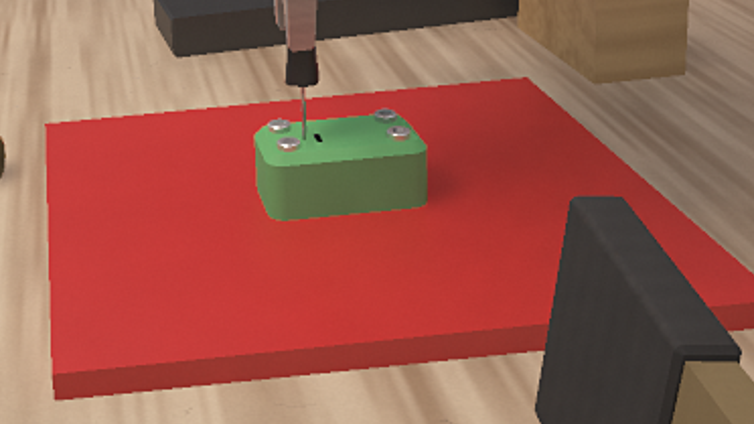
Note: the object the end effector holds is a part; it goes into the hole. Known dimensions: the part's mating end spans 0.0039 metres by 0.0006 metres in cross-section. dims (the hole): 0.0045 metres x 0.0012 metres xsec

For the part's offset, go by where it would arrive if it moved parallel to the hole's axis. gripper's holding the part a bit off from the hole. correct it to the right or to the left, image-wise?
to the right

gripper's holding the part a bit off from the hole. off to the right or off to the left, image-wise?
to the left

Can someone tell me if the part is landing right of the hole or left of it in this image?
It's landing left of it.
